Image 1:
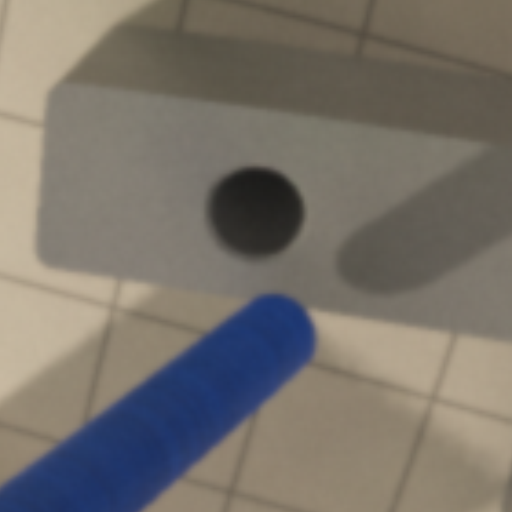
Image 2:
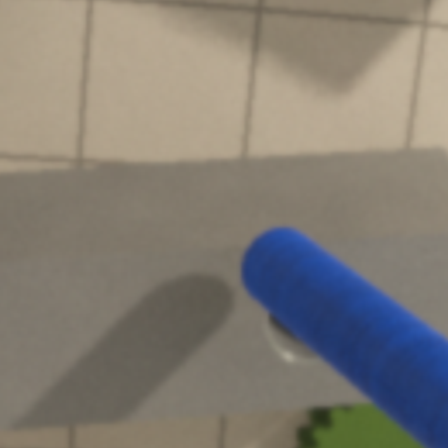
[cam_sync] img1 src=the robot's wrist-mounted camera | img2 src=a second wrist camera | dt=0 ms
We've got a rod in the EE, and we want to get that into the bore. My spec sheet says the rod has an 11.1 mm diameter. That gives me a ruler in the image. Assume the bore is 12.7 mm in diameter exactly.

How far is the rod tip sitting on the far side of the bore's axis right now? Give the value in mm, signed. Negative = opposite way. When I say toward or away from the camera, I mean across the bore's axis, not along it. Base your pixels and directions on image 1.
12.1
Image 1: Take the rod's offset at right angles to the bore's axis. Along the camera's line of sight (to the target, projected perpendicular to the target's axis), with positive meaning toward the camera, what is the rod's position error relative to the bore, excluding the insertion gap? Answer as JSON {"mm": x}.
{"mm": -12.1}
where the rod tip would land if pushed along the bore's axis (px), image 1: [283, 308]
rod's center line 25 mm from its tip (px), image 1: [190, 405]
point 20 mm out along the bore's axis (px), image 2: [328, 382]
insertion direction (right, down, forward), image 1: [0.29, -0.38, 0.88]
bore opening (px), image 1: [257, 213]
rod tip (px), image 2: [278, 266]
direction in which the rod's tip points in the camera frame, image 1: [0.58, -0.32, 0.75]
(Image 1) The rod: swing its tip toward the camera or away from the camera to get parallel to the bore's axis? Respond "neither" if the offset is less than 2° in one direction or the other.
away
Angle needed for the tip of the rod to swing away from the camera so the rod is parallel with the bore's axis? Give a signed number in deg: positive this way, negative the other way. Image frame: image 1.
3
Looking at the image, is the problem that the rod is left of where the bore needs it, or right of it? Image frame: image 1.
It's right of it.
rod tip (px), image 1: [277, 333]
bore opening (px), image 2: [311, 321]
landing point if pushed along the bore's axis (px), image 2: [272, 242]
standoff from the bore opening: 9.0 mm
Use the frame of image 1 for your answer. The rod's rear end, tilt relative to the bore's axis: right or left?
left
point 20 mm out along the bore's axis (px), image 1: [241, 265]
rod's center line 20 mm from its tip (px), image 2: [342, 317]
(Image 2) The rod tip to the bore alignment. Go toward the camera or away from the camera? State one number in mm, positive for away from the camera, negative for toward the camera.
13.5
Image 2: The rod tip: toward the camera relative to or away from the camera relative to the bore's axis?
toward
